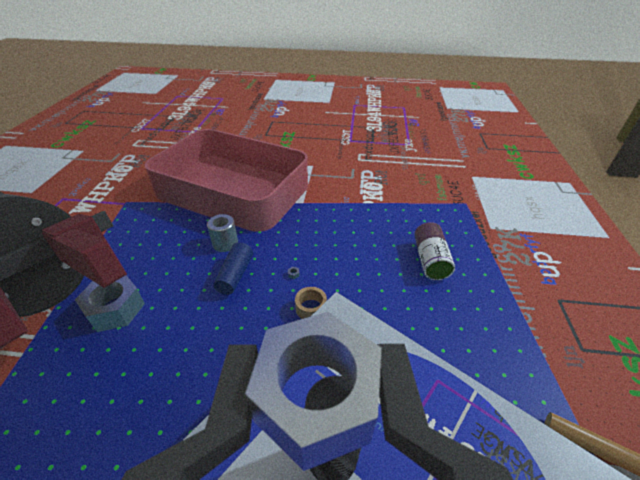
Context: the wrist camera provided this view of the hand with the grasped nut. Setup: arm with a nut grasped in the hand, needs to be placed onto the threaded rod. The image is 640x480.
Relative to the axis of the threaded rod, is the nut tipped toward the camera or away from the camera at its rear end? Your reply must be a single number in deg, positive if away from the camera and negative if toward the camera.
0.0
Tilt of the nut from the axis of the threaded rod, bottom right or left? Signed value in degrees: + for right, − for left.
-0.1
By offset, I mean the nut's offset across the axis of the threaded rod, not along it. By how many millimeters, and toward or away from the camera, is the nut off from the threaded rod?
2 mm toward the camera.
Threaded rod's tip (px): (336, 404)
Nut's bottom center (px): (316, 399)
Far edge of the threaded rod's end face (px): (337, 376)
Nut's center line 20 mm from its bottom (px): (316, 370)
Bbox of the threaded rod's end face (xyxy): [306, 376, 366, 437]
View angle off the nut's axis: 24.1 deg
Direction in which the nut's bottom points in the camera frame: [-0.01, 0.74, 0.67]
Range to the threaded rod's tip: 14.3 cm
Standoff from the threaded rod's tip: 7 mm
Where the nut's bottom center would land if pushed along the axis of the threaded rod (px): (316, 407)
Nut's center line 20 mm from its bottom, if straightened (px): (316, 370)
